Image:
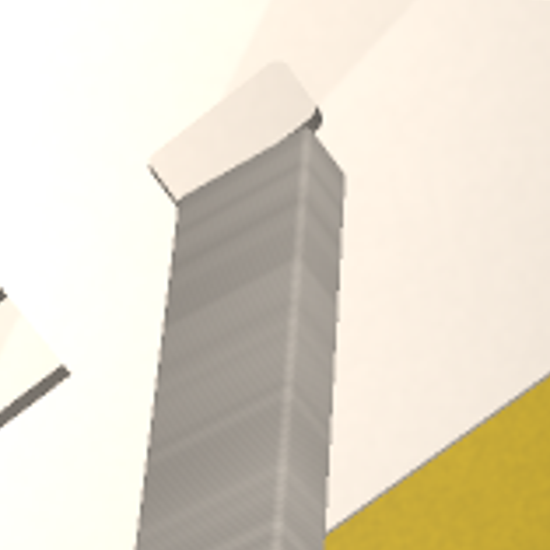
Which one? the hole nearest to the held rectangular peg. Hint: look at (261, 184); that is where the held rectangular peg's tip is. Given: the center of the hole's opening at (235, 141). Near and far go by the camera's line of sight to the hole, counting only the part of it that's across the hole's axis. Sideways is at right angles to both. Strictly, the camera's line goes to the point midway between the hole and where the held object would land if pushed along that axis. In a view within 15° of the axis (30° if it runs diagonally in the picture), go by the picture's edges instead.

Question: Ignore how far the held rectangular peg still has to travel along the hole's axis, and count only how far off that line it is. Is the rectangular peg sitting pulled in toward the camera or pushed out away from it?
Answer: Pushed out away from the camera, 1.7 mm.
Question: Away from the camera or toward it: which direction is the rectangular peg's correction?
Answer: Toward the camera.
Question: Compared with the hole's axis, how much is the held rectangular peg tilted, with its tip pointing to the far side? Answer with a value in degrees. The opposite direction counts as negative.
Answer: -11
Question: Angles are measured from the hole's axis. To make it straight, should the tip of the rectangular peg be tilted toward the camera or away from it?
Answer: The tip should be tilted 11° away from the camera.
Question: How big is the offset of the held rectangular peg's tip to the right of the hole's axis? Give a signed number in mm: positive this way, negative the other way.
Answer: 0.3
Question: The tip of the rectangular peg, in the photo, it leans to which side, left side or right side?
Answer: right
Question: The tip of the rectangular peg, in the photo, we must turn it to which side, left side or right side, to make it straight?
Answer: left
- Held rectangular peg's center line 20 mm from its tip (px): (237, 454)
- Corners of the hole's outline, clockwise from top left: (142, 161), (280, 54), (327, 122), (191, 226)
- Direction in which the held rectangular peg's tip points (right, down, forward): [0.09, -0.78, 0.63]
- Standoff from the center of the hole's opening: 2.4 mm
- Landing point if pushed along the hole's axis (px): (254, 169)
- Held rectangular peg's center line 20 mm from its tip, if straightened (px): (332, 327)
